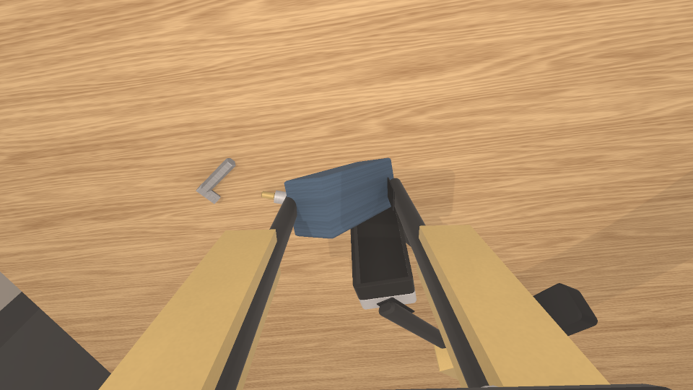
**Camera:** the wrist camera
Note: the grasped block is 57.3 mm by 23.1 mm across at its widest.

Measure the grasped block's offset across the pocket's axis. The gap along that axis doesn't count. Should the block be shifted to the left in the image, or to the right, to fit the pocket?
It should be shifted to the right.

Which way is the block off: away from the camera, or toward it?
toward

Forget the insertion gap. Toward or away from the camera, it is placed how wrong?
Too much toward the camera

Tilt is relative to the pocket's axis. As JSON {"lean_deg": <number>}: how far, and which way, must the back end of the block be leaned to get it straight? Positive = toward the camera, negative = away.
{"lean_deg": 33}

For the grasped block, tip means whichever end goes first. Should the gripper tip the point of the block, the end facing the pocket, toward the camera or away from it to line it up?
Away from it

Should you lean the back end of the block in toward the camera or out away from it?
toward
